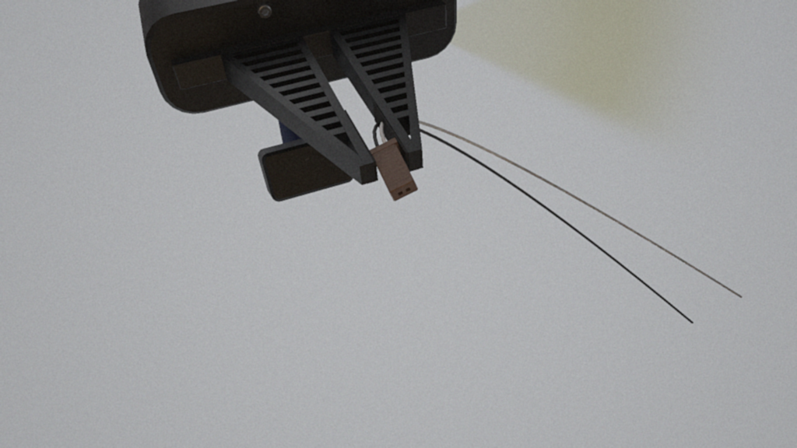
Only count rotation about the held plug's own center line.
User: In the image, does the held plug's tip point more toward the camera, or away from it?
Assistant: Toward

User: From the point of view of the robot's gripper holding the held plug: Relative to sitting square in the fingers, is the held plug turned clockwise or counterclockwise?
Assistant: Clockwise
